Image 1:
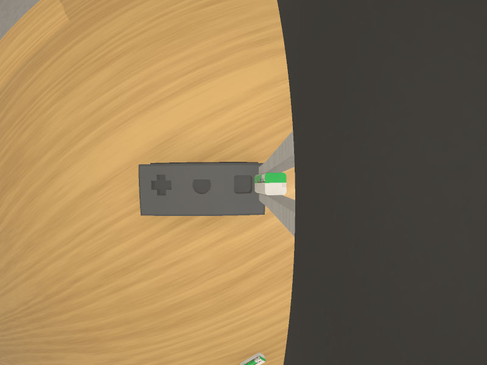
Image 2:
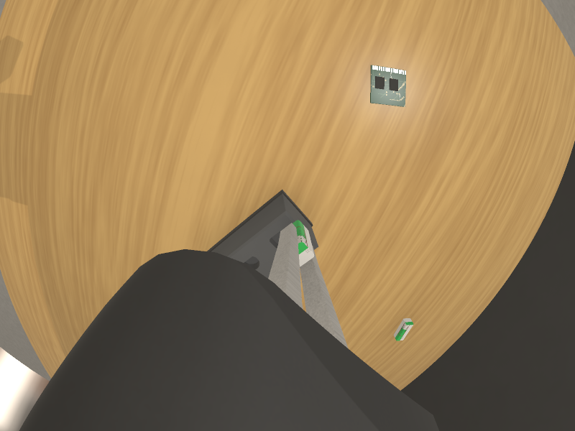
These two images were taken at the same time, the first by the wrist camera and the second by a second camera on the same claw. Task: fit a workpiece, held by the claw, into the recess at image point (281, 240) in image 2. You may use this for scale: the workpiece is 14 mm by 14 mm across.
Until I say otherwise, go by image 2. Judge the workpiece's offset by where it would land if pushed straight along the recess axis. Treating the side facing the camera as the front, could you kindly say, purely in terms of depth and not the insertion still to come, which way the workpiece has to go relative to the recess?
Toward the back
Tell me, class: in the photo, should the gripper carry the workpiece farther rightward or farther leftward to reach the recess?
It should carry it farther leftward.
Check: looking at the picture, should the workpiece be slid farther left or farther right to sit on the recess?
Farther left
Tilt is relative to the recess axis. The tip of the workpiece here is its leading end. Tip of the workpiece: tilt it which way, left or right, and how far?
3° to the left
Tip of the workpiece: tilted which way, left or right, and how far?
3° to the right
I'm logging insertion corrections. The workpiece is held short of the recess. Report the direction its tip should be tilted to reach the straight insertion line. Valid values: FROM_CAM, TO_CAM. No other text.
TO_CAM
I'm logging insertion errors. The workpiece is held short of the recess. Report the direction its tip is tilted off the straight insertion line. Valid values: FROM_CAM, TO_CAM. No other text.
FROM_CAM
